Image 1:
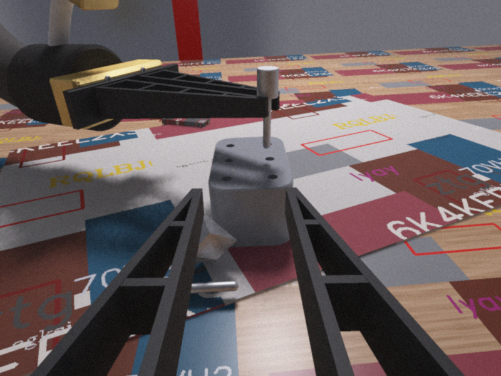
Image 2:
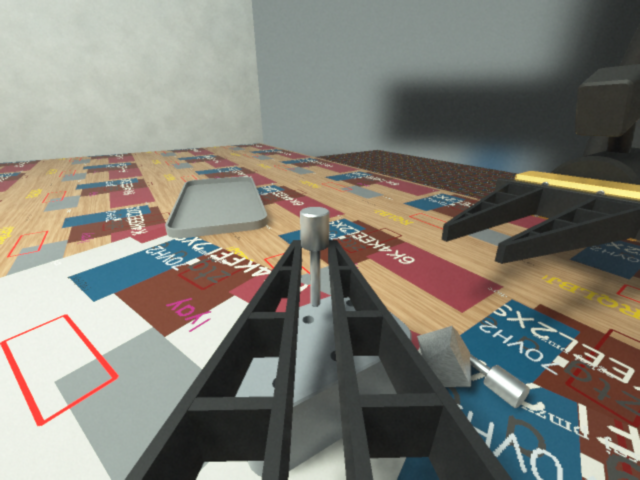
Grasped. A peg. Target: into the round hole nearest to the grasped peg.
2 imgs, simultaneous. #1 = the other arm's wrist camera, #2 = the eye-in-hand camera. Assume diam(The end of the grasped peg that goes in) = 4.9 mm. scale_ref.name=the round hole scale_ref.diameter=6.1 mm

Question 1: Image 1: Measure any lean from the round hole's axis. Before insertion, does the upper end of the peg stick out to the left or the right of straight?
right
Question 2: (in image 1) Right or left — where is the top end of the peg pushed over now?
It is pushed over to the right.
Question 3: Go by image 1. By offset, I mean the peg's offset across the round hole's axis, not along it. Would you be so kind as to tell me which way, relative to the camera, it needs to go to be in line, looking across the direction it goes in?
Away from the camera
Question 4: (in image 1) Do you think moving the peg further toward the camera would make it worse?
Yes
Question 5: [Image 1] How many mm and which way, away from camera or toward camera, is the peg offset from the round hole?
3.3 mm toward the camera.
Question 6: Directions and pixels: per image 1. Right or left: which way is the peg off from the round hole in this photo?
It's off to the left.
